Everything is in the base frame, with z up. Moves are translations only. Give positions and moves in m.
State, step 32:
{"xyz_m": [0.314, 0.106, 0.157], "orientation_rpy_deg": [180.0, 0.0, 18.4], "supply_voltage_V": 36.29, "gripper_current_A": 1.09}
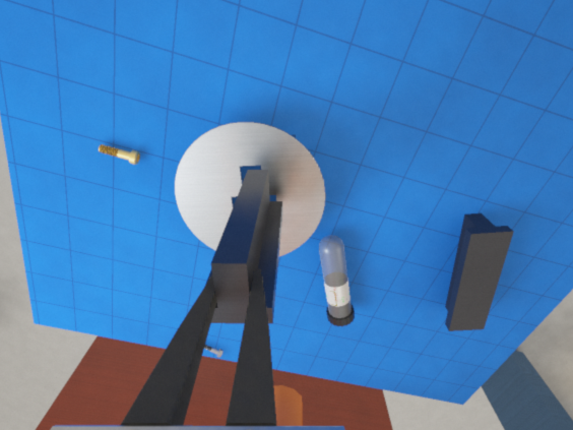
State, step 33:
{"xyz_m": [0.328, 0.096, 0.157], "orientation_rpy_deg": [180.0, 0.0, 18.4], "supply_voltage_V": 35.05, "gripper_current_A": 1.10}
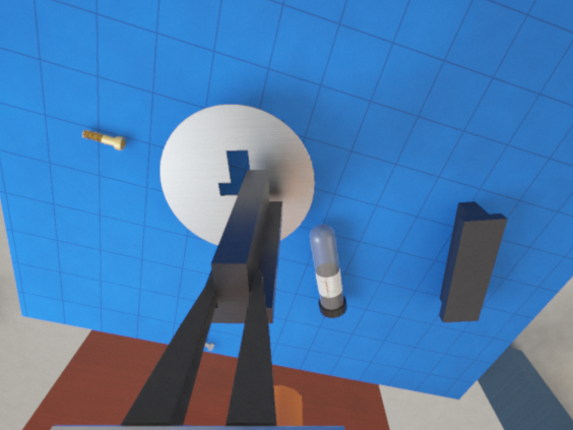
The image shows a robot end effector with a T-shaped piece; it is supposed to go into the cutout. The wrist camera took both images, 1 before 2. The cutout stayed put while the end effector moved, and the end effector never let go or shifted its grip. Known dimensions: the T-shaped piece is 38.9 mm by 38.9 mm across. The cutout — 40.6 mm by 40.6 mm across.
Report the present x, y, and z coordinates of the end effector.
[0.328, 0.096, 0.157]
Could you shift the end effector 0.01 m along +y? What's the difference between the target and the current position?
[0.000, 0.010, 0.000]
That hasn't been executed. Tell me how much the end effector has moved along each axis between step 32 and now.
[0.014, -0.010, 0.000]
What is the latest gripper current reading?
1.10 A
